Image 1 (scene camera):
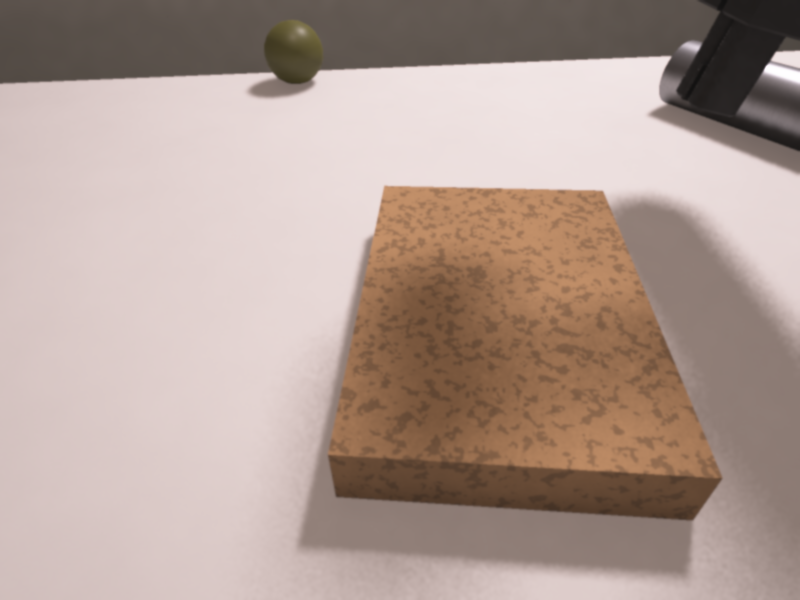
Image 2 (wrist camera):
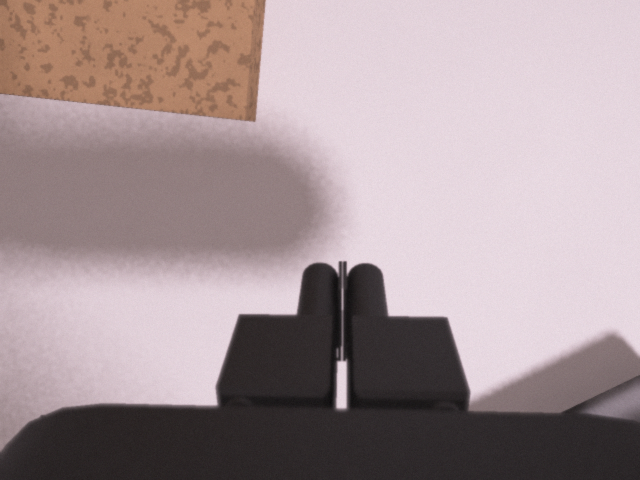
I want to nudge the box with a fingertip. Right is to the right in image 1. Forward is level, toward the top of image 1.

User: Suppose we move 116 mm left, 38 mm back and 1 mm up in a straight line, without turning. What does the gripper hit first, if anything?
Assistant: Nothing
